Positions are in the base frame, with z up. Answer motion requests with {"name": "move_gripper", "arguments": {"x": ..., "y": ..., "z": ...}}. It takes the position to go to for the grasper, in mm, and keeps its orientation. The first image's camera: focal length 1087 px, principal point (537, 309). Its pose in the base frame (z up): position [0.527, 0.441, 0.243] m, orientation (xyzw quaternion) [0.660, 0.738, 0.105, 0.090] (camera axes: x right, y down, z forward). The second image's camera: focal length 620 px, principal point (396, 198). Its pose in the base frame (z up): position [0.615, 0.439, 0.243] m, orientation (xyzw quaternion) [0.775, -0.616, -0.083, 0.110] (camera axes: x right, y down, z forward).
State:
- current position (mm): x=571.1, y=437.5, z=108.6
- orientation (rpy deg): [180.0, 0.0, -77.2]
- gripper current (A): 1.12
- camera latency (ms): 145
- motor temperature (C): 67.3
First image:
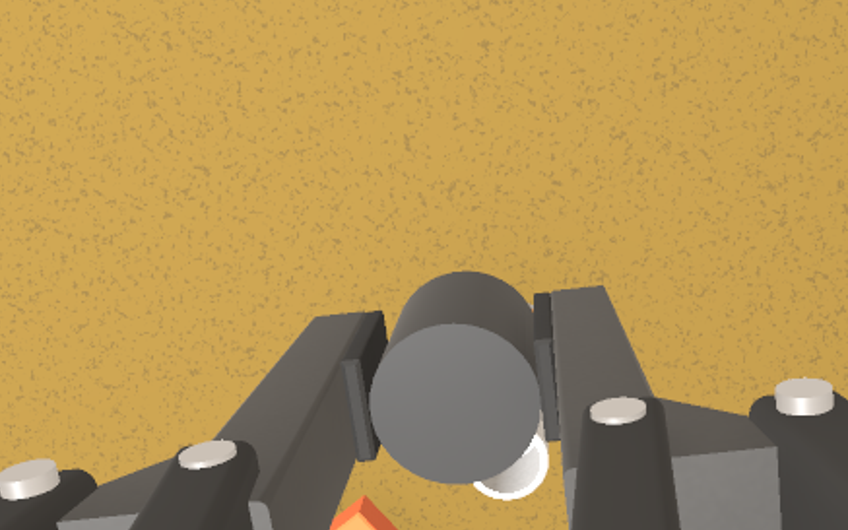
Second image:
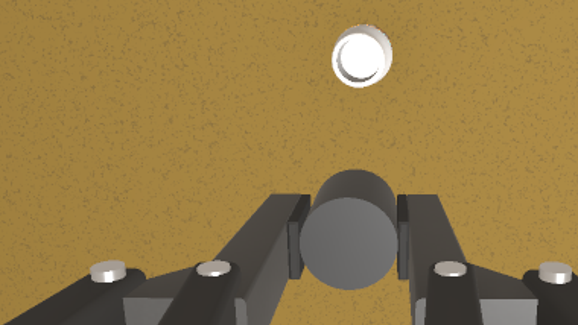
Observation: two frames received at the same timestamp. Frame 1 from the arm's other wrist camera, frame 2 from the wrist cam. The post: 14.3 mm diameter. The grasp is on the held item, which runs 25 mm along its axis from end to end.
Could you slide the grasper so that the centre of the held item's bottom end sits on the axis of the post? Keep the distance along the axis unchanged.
{"name": "move_gripper", "arguments": {"x": 602.3, "y": 445.4, "z": 108.6}}

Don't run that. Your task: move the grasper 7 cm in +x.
{"name": "move_gripper", "arguments": {"x": 641.1, "y": 437.5, "z": 108.6}}

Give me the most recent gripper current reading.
1.12 A
